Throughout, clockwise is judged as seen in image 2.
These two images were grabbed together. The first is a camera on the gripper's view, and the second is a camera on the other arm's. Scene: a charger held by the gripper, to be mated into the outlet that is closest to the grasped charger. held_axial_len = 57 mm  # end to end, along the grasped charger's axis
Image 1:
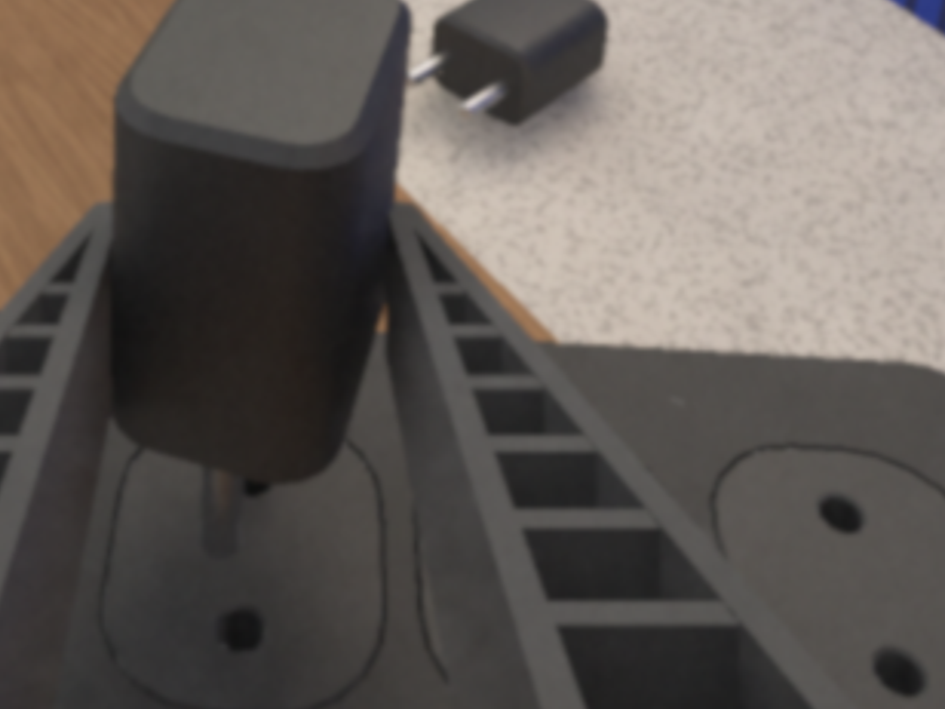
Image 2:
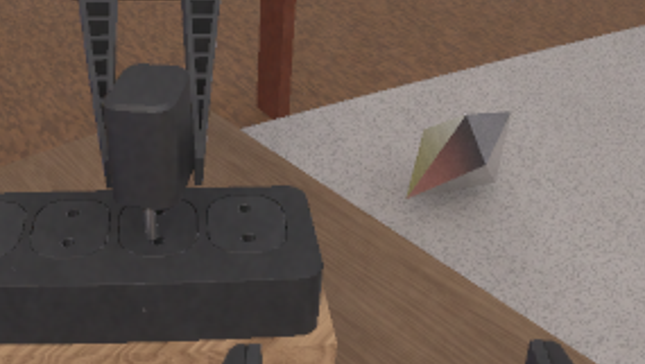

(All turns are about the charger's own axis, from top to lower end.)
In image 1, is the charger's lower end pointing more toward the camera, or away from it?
Away

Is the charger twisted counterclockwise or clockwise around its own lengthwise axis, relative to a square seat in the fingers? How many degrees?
Clockwise, 17°

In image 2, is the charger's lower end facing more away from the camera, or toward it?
Away

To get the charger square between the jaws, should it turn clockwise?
No
